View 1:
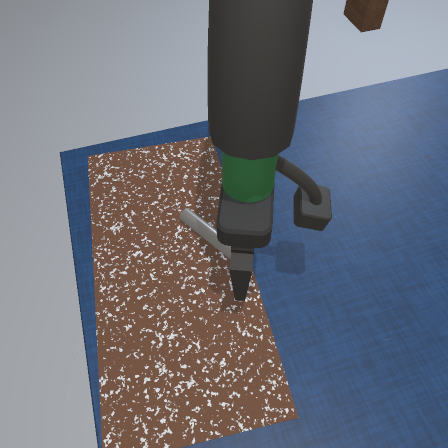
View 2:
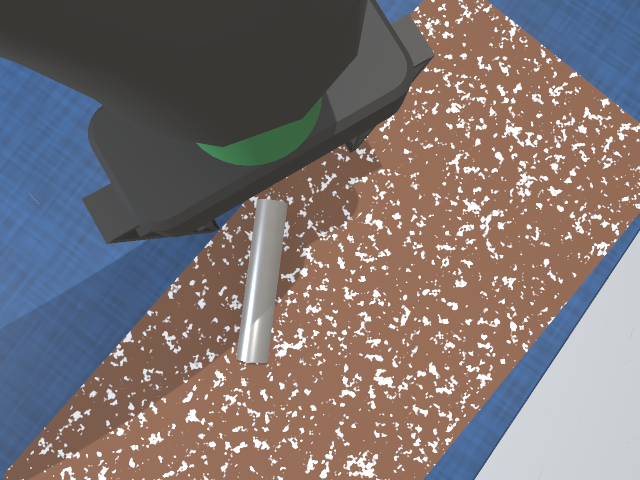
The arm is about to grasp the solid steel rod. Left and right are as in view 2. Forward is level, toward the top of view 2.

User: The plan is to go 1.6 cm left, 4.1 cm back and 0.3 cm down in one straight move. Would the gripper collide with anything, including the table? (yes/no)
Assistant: no
